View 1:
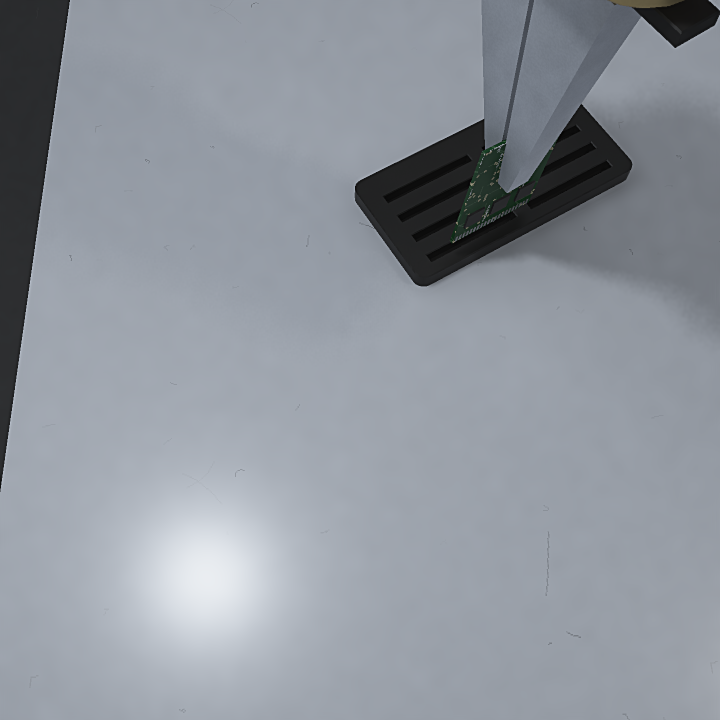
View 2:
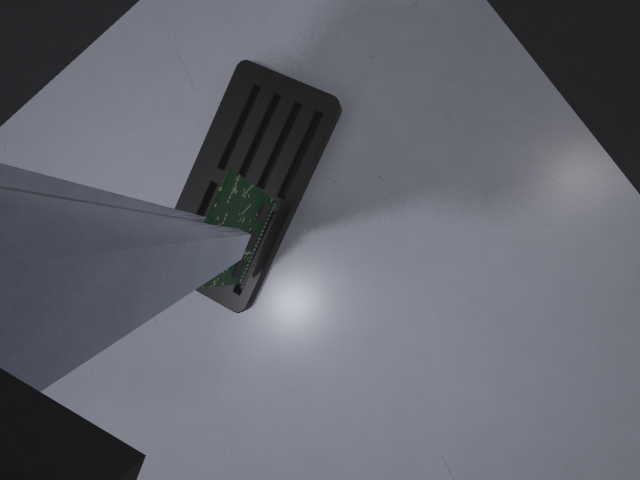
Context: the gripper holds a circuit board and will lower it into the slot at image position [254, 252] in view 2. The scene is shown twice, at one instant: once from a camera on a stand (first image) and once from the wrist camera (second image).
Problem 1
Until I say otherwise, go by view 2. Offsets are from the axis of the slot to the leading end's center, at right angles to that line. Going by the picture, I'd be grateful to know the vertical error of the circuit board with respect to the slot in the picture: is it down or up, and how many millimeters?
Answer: Up, 5.3 mm

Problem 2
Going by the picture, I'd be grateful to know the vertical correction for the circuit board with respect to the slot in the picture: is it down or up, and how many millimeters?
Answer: Down, 5.3 mm

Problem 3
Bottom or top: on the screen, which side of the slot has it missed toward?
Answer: top

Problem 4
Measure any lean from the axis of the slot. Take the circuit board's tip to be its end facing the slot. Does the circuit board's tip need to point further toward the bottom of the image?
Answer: No

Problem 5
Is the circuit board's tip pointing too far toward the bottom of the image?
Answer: Yes

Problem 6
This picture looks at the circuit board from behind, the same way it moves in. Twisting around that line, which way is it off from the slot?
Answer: Counterclockwise.

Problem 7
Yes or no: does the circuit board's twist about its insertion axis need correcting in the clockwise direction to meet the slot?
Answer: Yes

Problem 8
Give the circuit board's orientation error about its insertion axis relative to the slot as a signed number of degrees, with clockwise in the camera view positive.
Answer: -3°

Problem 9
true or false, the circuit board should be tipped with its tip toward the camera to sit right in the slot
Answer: true

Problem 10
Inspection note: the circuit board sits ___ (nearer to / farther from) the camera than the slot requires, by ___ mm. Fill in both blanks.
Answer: Nearer to, 4.8 mm
